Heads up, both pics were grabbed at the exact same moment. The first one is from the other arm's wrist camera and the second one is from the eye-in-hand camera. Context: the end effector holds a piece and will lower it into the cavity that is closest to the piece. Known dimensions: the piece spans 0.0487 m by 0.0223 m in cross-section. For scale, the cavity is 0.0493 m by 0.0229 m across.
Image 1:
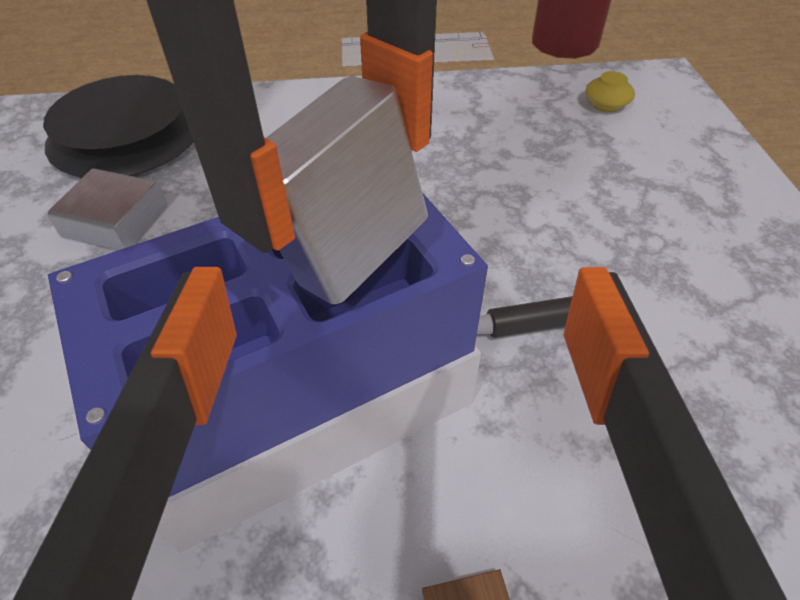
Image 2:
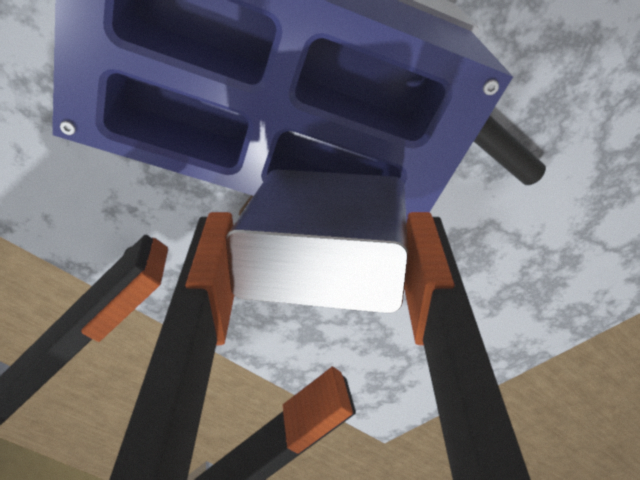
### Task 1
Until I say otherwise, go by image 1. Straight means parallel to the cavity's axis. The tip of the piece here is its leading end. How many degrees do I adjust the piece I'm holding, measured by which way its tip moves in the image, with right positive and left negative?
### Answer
-12.7°
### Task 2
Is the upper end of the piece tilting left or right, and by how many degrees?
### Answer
Left, 12.7 degrees
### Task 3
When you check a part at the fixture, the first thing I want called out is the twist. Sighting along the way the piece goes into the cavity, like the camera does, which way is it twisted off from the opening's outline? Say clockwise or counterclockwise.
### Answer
counterclockwise
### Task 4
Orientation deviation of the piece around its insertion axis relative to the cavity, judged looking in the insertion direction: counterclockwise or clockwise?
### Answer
counterclockwise
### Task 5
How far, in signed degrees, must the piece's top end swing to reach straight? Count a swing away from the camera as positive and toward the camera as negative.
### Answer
-2.0°
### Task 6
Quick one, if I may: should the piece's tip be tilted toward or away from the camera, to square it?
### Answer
Away
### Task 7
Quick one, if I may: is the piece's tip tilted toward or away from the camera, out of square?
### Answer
Toward
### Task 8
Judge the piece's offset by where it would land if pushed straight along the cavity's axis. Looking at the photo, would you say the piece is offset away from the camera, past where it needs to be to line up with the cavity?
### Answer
No
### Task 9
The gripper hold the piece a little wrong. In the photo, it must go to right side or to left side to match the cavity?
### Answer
Left side
